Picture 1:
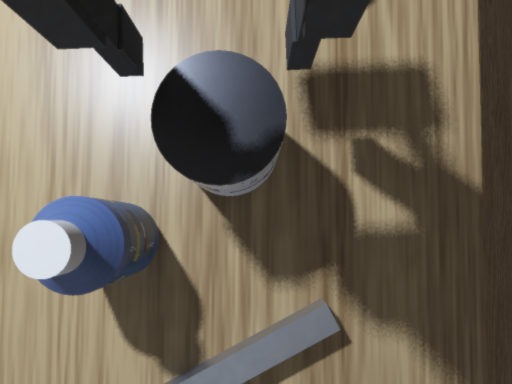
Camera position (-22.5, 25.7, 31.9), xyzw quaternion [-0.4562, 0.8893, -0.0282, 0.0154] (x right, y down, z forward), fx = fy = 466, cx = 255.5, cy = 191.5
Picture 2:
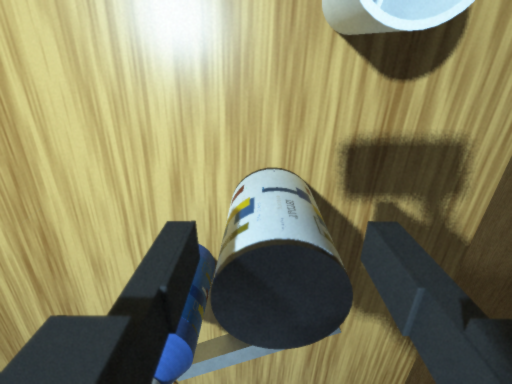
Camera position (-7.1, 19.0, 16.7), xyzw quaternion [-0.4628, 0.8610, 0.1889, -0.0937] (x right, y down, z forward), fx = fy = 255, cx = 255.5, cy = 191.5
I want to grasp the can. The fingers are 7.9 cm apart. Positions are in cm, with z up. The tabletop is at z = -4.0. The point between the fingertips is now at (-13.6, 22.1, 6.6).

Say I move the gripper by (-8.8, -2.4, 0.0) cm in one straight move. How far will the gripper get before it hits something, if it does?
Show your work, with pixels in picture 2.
Path of the gripper's tip: (280, 240) to (397, 328)
Height above the table: 10.6 cm to 10.6 cm
After 1.2 cm, a finger hits the can at (217, 276).
Answer: About 1.2 cm

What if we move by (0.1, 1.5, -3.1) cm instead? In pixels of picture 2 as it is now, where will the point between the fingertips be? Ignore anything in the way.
(254, 219)

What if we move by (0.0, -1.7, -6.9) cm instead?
(293, 172)

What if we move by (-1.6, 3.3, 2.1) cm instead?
(240, 325)

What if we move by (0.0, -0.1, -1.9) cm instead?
(280, 218)

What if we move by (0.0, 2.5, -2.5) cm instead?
(240, 234)

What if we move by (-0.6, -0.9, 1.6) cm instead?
(309, 262)

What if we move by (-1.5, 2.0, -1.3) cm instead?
(262, 260)

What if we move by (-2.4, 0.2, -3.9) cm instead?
(292, 231)
